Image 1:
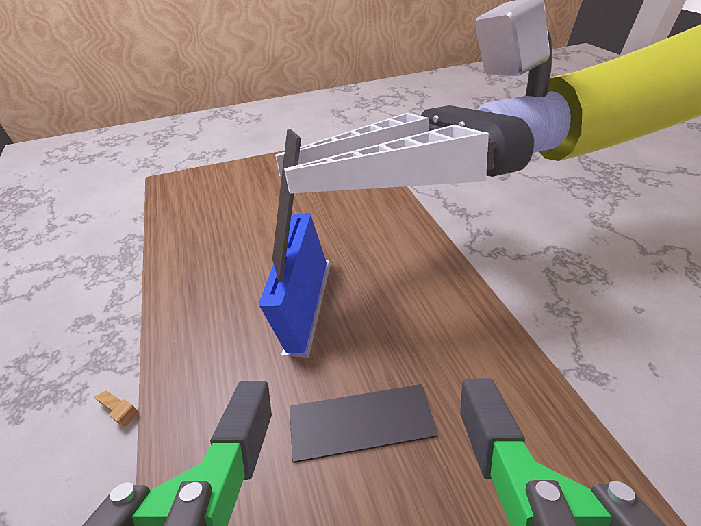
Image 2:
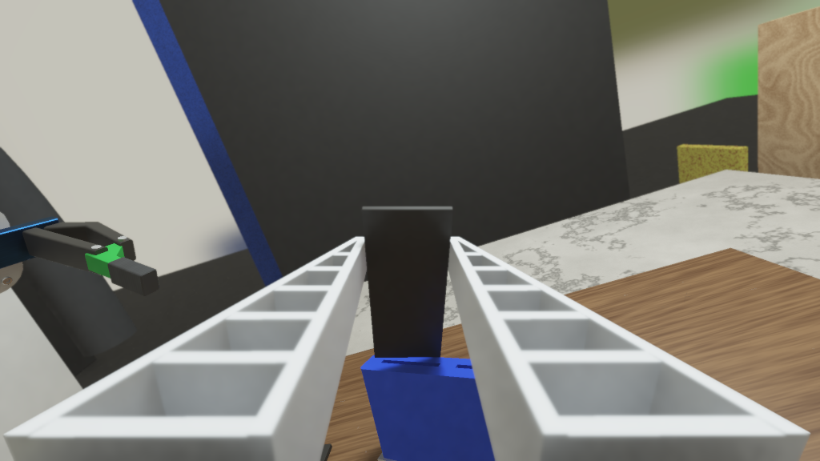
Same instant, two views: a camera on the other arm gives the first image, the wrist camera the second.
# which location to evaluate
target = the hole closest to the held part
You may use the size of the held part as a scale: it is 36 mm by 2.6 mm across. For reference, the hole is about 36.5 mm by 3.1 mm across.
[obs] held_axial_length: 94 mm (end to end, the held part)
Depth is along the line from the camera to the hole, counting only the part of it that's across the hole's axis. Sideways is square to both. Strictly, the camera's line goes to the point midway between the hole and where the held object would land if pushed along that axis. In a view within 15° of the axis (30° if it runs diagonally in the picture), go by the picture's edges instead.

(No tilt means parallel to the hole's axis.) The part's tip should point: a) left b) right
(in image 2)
b
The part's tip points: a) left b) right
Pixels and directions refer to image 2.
a
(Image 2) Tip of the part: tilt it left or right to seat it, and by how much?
Right by 8.1°
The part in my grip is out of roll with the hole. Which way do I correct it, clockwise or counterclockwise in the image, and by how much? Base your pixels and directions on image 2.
Clockwise, by 25.2°.
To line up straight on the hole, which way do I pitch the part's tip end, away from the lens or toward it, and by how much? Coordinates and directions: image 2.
Toward the lens, 28.4°
